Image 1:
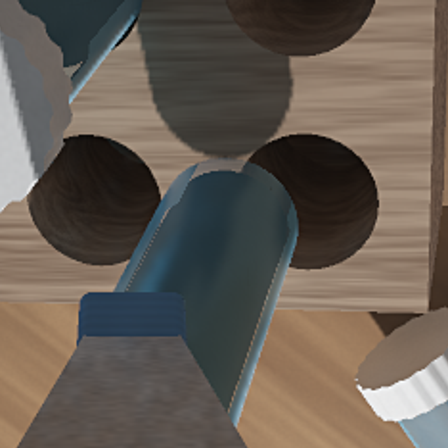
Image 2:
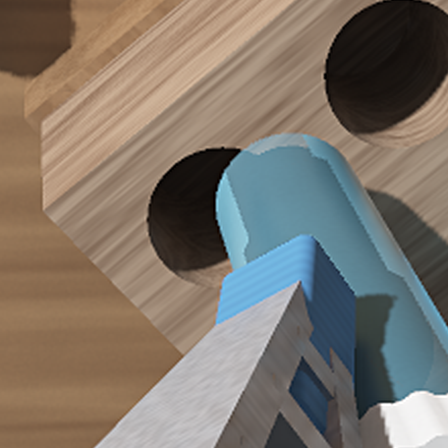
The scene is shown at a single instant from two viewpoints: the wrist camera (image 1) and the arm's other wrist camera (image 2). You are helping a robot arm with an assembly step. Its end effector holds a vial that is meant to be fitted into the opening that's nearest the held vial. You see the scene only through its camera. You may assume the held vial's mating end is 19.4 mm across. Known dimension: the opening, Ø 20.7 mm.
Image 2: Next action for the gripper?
Move the vial 9.2 mm to the left and 2.3 mm further from the camera. Then guide it straight in.
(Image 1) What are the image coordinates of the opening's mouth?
[305, 203]
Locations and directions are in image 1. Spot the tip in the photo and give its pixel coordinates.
[229, 221]
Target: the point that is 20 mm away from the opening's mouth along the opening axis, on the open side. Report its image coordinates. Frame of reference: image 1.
[285, 264]
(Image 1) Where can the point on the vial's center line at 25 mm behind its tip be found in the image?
[194, 304]
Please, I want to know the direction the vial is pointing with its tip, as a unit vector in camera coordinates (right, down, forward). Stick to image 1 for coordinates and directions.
[0.23, -0.55, 0.80]
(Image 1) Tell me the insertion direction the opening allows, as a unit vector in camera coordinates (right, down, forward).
[0.23, -0.55, 0.80]
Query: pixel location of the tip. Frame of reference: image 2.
[287, 201]
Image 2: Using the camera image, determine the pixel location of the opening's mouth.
[222, 219]
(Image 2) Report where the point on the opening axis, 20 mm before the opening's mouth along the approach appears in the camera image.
[239, 272]
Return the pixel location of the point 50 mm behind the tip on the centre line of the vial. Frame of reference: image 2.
[358, 359]
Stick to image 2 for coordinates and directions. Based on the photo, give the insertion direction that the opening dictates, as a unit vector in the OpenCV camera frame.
[-0.20, -0.45, 0.87]
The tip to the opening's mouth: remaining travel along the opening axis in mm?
8.5 mm
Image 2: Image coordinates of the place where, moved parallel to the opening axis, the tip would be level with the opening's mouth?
[278, 181]
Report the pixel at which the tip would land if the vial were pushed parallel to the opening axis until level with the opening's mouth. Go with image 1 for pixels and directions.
[239, 197]
